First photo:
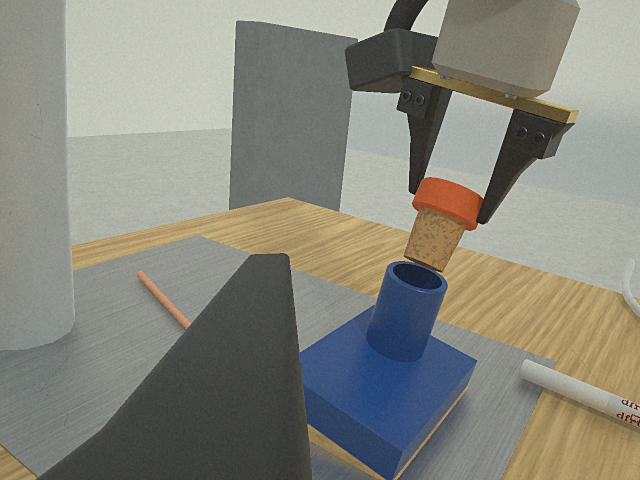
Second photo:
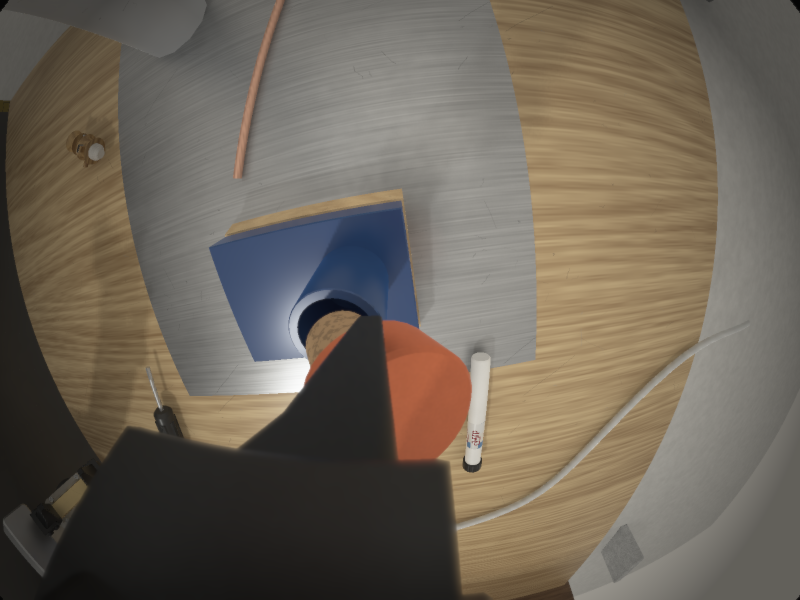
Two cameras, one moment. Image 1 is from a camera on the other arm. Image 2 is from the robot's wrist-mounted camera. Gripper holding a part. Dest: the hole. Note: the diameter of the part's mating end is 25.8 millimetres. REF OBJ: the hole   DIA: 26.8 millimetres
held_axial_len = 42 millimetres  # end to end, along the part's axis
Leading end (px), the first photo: (422, 264)
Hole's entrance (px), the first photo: (417, 276)
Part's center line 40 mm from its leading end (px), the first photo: (452, 195)
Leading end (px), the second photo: (340, 344)
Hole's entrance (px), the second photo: (335, 334)
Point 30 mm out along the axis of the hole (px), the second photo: (317, 398)
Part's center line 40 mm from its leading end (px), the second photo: (399, 420)
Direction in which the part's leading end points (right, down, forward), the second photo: [-0.47, -0.29, 0.84]
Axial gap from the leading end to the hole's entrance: 6.4 mm
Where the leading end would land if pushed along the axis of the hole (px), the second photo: (343, 332)
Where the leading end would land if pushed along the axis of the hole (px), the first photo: (419, 274)
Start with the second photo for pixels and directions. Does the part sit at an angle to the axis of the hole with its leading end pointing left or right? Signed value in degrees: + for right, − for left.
-23
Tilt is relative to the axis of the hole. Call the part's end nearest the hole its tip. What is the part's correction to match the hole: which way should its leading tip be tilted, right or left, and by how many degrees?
Right, 23 degrees
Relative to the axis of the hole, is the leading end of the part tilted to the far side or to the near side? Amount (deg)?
Far side, 17°
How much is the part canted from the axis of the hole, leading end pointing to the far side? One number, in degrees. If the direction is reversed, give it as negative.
17
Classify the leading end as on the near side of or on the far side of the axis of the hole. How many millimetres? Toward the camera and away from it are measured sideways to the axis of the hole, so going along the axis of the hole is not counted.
Near side, 1.3 mm
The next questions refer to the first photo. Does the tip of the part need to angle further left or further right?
Further right
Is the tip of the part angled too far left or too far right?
Too far left
